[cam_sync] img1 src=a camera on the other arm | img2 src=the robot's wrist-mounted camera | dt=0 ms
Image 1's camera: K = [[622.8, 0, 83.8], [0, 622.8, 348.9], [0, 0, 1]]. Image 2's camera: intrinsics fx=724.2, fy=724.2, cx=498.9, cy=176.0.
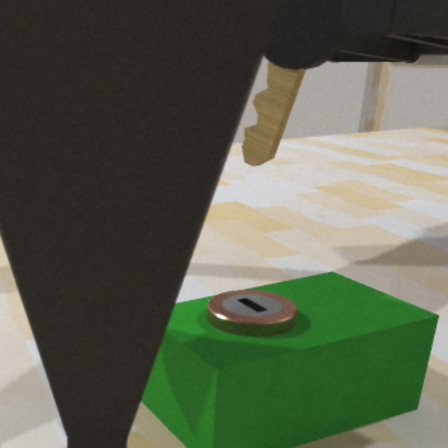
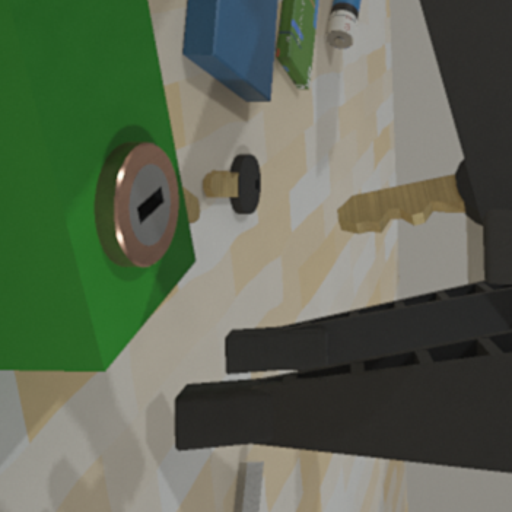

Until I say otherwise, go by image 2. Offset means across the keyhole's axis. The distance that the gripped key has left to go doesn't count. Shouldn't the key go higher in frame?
Yes
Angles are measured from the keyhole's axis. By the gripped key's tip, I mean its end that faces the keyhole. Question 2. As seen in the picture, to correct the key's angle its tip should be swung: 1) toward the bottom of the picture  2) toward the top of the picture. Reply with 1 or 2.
2
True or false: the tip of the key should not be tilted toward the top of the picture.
False
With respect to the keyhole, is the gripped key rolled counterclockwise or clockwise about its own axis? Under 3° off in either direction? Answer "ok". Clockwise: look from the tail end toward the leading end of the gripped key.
Counterclockwise
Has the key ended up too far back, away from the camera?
No
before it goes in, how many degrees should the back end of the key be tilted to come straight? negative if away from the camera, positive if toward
+8°
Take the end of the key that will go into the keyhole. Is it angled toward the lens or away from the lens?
Toward the lens
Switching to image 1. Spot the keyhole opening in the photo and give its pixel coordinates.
(251, 305)
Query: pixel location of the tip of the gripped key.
(251, 163)
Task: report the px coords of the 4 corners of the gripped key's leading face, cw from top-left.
(244, 162), (251, 161), (259, 165), (252, 166)
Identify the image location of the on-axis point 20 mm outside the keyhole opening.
(258, 228)
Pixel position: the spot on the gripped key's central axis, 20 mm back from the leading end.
(282, 74)
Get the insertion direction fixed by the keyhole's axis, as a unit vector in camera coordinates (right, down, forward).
[0.04, 0.90, 0.44]
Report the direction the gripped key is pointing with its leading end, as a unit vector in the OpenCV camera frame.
[-0.18, 0.80, 0.57]
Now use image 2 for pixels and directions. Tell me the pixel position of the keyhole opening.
(150, 204)
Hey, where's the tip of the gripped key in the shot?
(339, 219)
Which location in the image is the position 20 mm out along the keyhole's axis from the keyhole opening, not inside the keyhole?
(260, 205)
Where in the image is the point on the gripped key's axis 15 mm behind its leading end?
(422, 202)
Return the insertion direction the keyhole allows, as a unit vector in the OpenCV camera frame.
[-1.00, -0.01, 0.02]
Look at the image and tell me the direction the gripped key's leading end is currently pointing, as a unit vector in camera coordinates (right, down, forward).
[-0.97, 0.21, -0.13]
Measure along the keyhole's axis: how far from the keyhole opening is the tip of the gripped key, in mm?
34.9 mm
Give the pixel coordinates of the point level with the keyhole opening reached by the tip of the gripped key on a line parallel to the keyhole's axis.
(144, 217)
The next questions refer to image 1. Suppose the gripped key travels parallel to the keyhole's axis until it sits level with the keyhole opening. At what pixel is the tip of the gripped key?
(241, 301)
